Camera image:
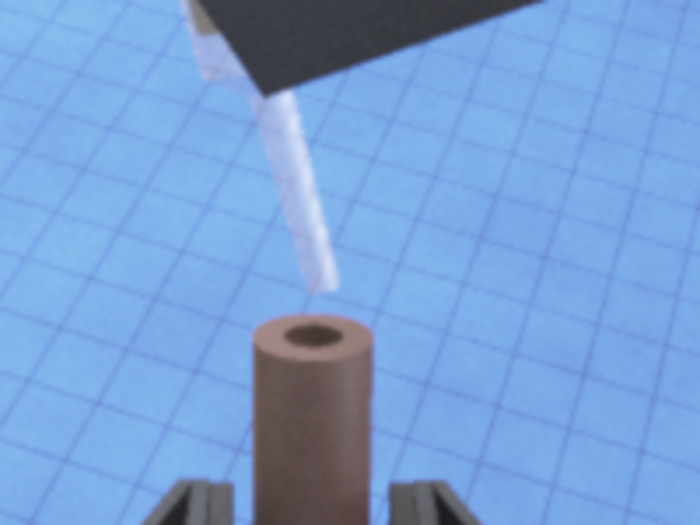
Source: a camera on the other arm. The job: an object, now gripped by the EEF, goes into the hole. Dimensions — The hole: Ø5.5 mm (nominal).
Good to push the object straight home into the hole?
No. Tilt the object's tail end 15.2° to the right and 2.7° toward the viewer, pivoting on its tip. Shift the object 0.9 mm to the left and 3.3 mm toward the viewer. Then push it straight in.
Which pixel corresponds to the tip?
(323, 286)
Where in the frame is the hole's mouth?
(313, 335)
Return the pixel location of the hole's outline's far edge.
(313, 324)
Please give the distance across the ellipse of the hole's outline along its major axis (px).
60 px
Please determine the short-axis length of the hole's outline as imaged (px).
23 px
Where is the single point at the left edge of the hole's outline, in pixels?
(283, 335)
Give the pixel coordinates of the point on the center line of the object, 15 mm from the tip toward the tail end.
(282, 134)
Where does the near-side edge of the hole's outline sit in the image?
(313, 347)
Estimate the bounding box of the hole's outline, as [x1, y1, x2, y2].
[283, 324, 343, 347]
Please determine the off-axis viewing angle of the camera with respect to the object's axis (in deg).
72.2°
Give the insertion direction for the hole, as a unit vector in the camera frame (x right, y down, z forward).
[-0.01, 0.96, 0.27]
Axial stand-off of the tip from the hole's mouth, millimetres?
3.5 mm
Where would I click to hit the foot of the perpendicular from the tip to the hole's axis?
(313, 300)
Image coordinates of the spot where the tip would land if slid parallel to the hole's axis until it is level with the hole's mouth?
(323, 322)
